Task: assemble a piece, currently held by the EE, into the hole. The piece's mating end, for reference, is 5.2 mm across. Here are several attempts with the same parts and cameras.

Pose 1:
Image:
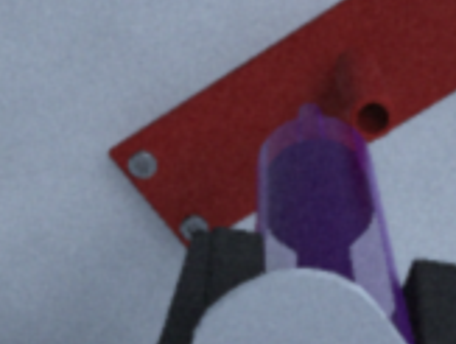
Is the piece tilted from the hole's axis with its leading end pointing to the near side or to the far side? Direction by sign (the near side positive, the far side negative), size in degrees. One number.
-0.7

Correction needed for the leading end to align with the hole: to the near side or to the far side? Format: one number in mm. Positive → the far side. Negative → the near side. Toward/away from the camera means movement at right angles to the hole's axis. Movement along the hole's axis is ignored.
+4

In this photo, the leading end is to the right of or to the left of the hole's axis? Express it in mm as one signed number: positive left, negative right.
+11

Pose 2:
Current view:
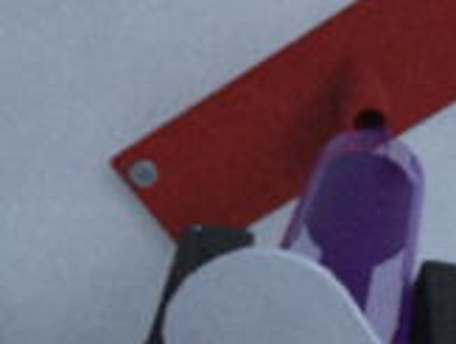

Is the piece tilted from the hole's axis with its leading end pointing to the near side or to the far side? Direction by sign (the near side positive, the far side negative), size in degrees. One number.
-5.0

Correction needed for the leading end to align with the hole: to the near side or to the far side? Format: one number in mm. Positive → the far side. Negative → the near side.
-2

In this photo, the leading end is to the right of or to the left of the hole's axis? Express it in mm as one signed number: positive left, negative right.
-1

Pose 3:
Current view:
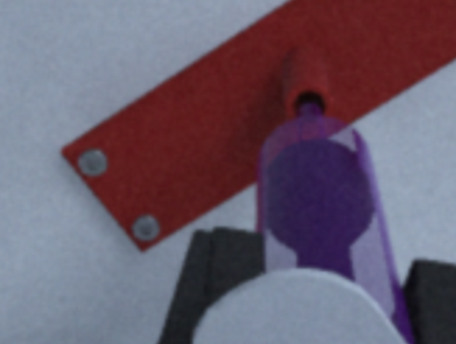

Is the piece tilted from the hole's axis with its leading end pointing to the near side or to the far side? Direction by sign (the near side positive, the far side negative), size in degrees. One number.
+3.4

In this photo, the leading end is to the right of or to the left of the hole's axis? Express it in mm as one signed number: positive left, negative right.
0

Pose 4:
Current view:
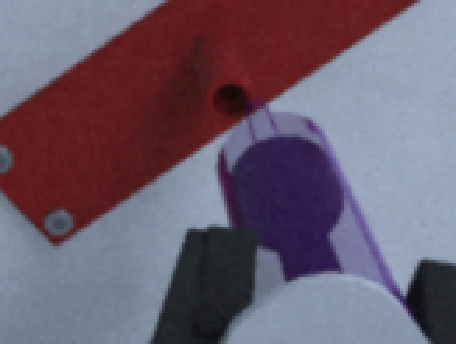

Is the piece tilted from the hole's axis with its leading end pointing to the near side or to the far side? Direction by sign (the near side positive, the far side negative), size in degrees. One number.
-0.1

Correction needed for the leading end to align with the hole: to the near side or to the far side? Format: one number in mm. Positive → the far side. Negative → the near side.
-2

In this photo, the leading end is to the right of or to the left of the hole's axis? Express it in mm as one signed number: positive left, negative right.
-4

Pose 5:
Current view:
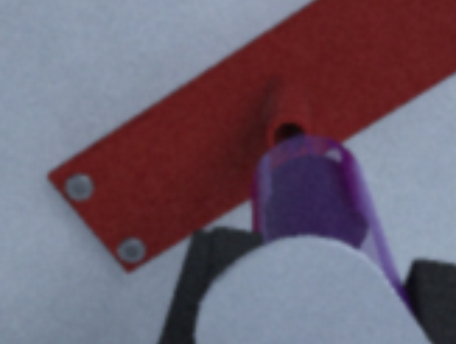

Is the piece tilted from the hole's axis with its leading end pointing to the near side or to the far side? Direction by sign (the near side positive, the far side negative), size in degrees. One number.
-2.9

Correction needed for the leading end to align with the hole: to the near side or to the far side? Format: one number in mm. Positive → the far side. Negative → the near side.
0

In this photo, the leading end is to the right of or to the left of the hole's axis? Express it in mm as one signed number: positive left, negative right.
-2

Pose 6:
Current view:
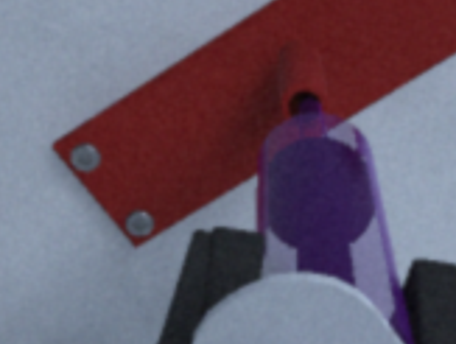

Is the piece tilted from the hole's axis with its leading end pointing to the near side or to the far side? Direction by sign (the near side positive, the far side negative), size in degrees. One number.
+2.1

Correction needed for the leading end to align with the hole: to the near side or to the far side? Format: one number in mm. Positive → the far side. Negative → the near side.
-1

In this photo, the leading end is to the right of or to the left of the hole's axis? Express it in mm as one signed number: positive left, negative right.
-1

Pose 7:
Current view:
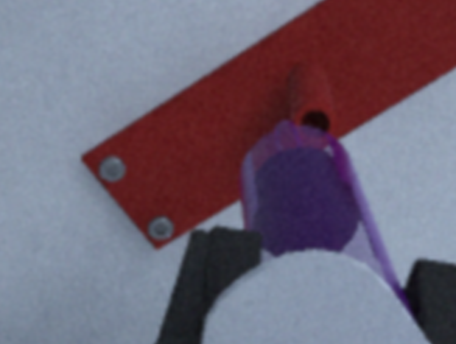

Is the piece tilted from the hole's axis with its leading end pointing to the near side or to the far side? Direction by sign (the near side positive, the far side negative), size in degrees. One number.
-1.8

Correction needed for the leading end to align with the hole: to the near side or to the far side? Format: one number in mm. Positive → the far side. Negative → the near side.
+7

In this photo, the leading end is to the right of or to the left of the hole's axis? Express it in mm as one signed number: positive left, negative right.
+6

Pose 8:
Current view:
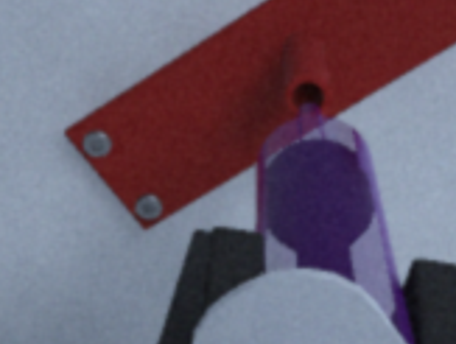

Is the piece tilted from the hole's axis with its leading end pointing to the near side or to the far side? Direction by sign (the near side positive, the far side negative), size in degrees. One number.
0.0

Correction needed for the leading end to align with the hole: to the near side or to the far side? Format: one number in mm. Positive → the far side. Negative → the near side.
0

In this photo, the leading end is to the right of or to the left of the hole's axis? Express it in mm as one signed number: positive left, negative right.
0
